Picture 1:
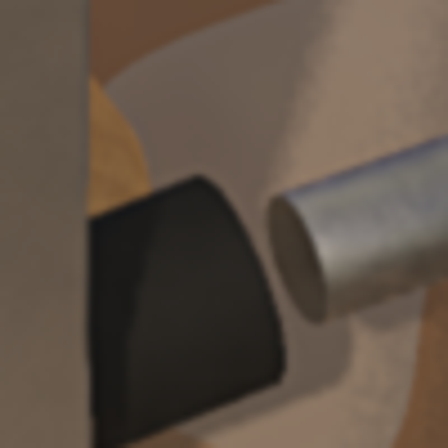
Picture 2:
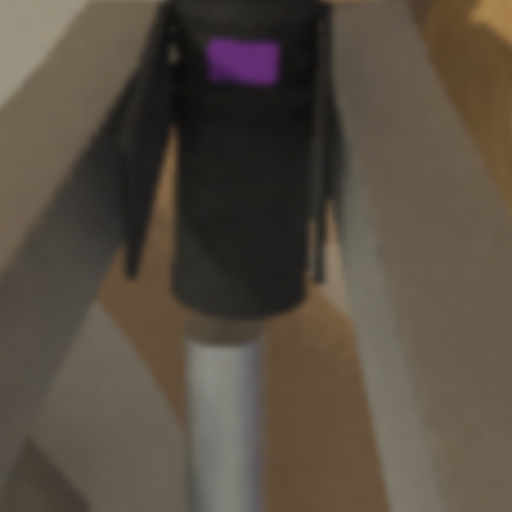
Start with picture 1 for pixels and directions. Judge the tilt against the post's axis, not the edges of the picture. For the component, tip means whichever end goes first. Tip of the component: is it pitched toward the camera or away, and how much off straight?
Toward, 5°

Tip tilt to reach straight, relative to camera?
5° away from the camera.

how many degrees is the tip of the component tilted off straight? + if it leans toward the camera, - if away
+5°

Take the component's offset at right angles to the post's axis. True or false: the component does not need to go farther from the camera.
True

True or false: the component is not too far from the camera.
False

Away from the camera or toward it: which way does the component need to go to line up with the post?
toward

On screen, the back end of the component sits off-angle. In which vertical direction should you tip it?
Up

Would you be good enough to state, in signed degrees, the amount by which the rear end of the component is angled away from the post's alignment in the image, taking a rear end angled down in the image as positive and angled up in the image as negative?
+2°

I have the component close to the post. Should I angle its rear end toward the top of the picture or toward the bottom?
Top
